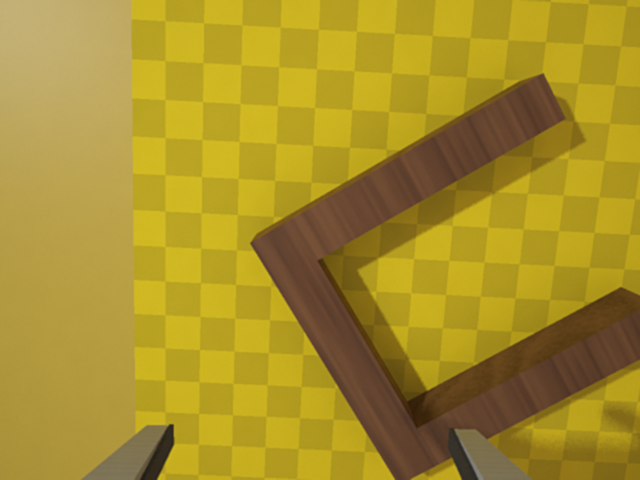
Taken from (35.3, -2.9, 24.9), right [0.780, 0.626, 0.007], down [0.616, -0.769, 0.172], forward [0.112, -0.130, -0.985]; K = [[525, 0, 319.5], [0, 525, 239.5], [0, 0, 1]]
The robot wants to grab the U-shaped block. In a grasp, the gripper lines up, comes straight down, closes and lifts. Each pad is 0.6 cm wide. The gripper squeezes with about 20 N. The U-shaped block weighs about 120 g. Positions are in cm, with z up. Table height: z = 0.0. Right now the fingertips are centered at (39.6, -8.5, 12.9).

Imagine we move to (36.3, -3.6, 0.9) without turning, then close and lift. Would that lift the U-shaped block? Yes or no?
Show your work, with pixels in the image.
Open fingertips: (249, 173) and (399, 175)
Their height above the table: 0.9 cm
Way in: a finger hits the U-shaped block at (406, 183).
Answer: No

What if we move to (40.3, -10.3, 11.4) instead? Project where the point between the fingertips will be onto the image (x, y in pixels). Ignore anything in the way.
(291, 469)

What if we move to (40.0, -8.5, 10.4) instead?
(323, 399)
